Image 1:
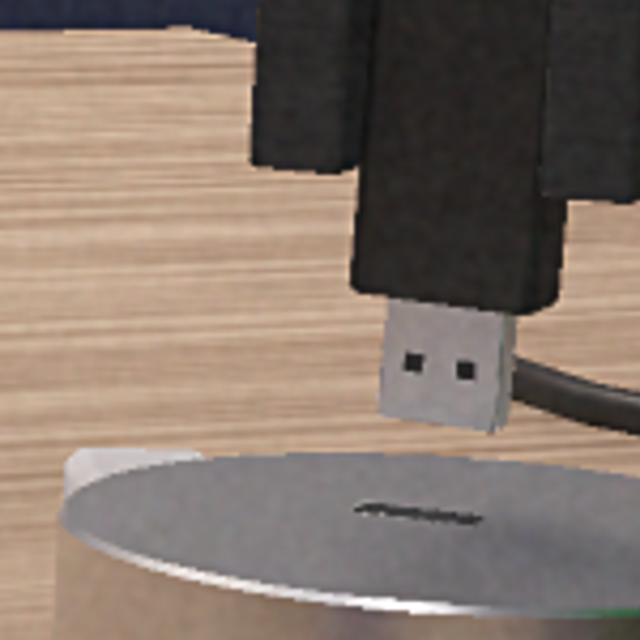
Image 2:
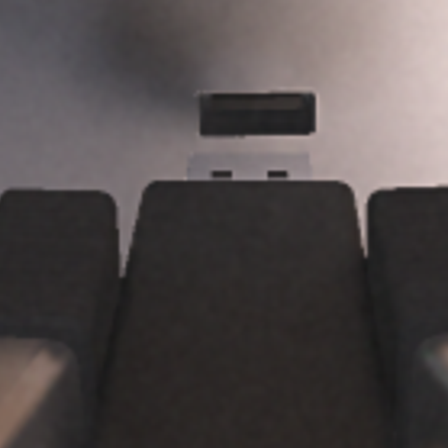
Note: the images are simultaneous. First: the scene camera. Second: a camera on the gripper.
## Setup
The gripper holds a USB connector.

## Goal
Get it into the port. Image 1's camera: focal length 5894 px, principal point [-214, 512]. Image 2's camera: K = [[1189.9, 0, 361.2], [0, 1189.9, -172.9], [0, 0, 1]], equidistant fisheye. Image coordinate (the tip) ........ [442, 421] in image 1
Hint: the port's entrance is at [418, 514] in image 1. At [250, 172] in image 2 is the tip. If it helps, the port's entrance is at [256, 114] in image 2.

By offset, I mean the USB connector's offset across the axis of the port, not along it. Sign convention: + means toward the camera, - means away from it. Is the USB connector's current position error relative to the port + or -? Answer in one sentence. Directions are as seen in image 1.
The error is -.
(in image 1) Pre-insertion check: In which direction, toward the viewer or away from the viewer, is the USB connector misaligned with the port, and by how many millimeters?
Away from the viewer, 2.4 mm
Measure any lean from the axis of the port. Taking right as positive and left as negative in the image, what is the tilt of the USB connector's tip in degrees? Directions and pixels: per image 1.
-2°
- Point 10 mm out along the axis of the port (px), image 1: [425, 412]
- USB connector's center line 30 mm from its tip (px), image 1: [470, 113]
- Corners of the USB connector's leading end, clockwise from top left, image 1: [375, 416], [390, 409], [508, 426], [494, 433]
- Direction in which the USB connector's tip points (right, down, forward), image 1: [-0.07, 0.98, 0.21]
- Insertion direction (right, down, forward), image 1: [-0.04, 0.98, 0.20]
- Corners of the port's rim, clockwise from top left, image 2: [197, 93], [315, 91], [315, 134], [199, 136]
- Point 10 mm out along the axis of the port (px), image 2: [258, 151]
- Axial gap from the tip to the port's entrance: 8.8 mm
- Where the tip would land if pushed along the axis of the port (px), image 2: [249, 138]
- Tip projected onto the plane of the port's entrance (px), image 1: [436, 510]
